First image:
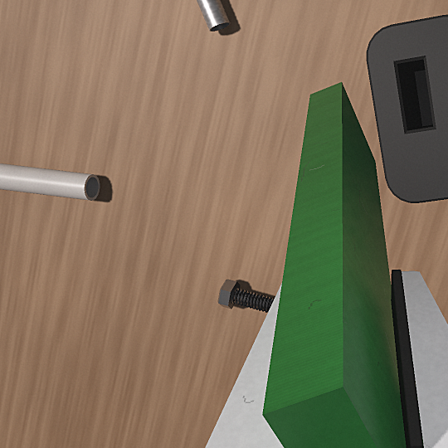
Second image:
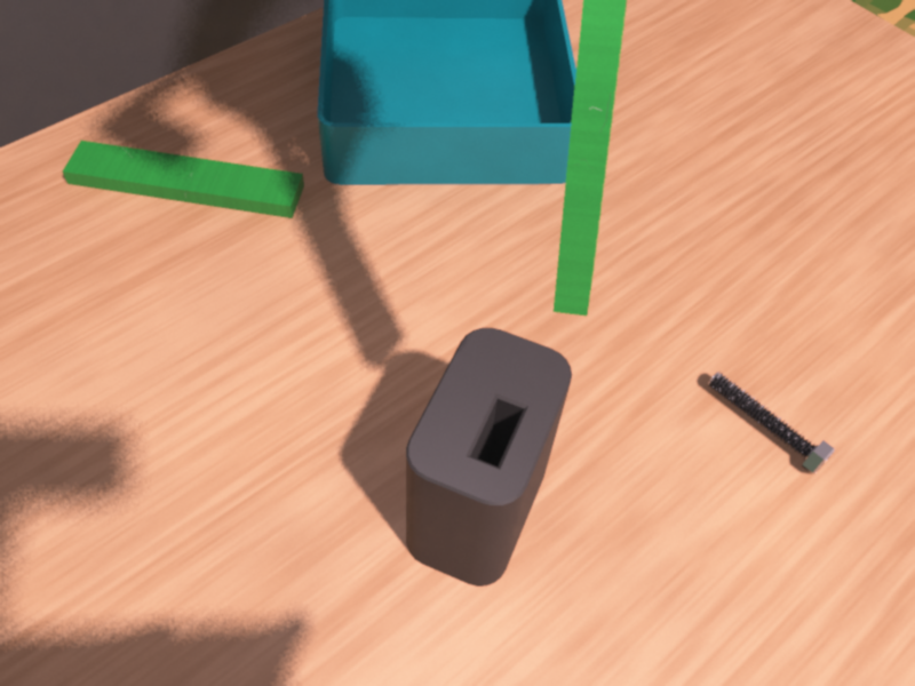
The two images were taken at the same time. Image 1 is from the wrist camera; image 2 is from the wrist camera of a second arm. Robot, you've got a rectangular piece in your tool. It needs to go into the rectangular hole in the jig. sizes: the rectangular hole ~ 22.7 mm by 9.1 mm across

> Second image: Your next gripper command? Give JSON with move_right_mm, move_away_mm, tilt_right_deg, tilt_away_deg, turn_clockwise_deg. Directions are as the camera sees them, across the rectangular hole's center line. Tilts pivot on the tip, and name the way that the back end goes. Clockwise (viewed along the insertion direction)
{"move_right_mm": -12.6, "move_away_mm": -5.2, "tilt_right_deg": 6, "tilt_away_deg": -20, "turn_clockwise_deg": 11}
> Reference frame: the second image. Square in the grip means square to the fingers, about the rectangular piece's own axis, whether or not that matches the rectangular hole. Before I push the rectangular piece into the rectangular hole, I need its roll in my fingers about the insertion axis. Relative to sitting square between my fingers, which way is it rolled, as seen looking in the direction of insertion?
Counterclockwise
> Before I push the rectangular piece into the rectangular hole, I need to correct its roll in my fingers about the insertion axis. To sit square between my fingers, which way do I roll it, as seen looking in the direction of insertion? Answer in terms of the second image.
Clockwise
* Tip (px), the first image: (343, 128)
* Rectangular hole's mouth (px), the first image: (414, 95)
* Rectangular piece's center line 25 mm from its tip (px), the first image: (344, 166)
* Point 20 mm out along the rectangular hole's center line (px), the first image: (407, 94)
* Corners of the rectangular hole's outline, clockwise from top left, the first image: (396, 63), (423, 59), (433, 126), (406, 130)
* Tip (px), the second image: (574, 291)
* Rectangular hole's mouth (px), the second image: (497, 430)
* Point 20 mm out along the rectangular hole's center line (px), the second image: (503, 396)
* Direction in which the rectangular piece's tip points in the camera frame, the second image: [-0.02, 0.83, 0.56]
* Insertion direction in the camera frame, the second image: [-0.05, 0.58, 0.82]
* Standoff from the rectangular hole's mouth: 66.5 mm
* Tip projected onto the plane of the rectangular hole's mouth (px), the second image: (540, 424)
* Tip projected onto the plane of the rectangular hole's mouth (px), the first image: (385, 122)
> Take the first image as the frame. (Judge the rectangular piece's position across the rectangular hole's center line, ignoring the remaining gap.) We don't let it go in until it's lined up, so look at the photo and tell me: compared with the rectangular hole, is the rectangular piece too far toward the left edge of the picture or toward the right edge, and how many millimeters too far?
Toward the left edge, 10.2 mm
